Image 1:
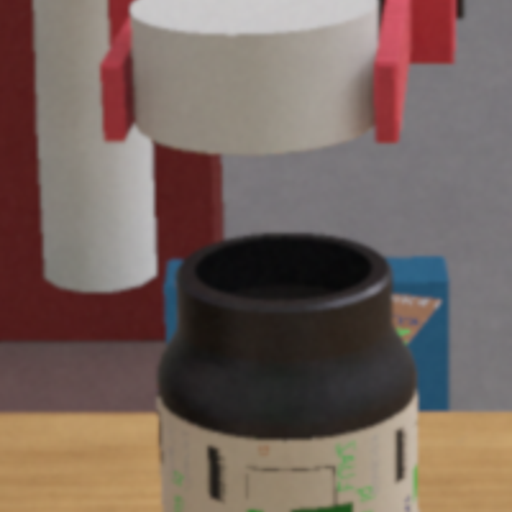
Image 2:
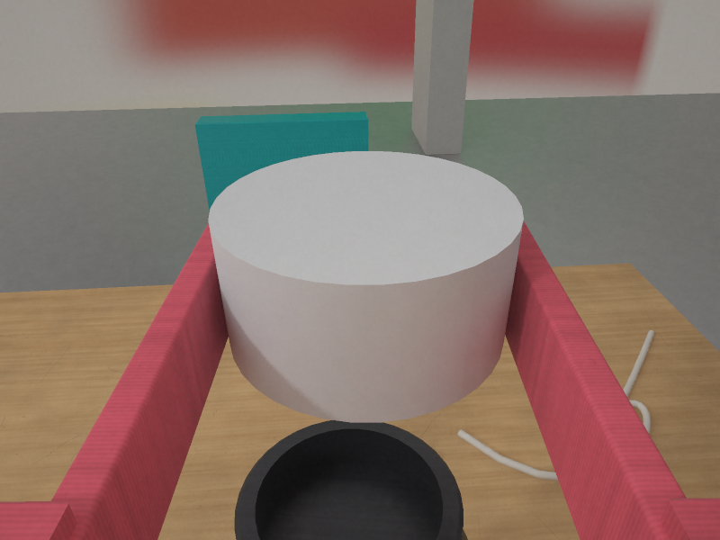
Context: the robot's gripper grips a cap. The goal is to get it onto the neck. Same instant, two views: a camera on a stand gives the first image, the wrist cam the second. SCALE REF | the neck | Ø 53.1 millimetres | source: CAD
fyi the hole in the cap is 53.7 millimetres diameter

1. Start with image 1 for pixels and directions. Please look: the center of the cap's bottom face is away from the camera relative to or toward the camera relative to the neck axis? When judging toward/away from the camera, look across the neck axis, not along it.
Toward

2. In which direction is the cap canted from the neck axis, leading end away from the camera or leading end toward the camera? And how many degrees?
Toward, 1°

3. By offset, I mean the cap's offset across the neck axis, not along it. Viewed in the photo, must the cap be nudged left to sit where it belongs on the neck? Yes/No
No

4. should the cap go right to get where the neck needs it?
yes

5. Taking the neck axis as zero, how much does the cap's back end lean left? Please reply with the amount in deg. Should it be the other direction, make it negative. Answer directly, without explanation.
0
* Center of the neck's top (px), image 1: (283, 267)
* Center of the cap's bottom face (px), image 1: (256, 119)
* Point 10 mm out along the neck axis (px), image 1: (282, 229)
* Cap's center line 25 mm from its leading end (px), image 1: (253, 16)
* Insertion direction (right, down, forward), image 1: [0.06, 0.95, 0.31]
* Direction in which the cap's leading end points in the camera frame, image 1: [0.06, 0.95, 0.30]
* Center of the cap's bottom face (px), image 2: (366, 322)
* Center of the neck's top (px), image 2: (349, 499)
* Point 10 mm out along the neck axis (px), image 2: (348, 470)
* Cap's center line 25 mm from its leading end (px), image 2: (365, 216)
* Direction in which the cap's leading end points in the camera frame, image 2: [0.01, 0.85, 0.53]
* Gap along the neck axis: 4.19 cm
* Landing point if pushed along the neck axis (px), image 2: (367, 457)
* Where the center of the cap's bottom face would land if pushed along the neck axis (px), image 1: (260, 285)

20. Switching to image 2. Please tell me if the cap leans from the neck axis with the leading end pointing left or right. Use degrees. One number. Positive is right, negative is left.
0
